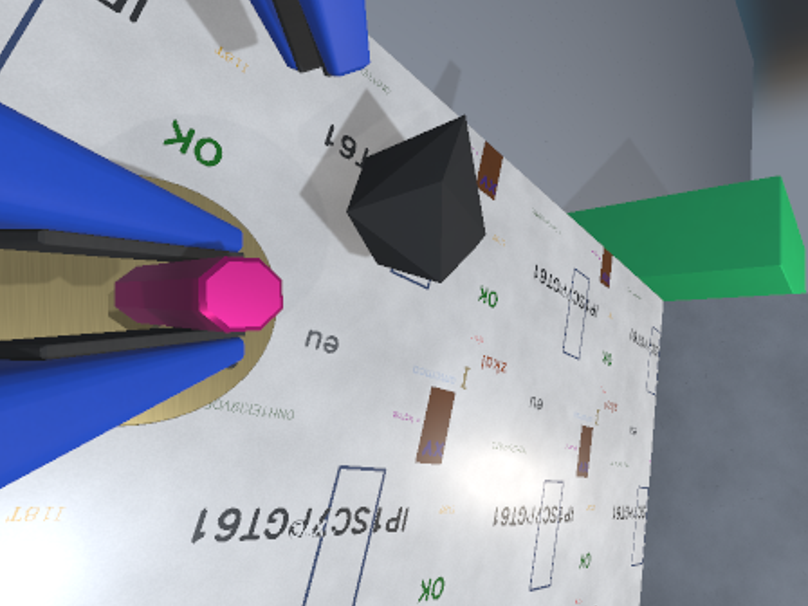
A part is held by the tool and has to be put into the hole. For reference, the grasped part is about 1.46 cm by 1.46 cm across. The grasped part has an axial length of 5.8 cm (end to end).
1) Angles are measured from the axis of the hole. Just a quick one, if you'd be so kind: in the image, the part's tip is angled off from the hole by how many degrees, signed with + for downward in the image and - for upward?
-3°
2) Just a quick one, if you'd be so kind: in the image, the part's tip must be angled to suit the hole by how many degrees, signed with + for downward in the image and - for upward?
+3°
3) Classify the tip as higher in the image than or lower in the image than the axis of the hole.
Higher
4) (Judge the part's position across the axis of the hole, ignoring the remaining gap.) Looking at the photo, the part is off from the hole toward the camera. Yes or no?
Yes
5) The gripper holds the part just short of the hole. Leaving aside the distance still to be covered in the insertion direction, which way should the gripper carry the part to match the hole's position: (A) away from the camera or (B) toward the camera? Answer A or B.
A
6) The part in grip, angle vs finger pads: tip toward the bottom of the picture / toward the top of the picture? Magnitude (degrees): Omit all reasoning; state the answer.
0°
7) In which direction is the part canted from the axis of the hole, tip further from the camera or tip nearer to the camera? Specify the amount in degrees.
Further, 4°
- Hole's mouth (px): (142, 304)
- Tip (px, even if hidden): (150, 294)
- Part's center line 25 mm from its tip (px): (184, 294)
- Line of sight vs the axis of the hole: 17°
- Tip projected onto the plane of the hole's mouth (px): (110, 300)
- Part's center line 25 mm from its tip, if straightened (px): (192, 288)
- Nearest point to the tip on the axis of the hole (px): (184, 299)
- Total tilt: 5°
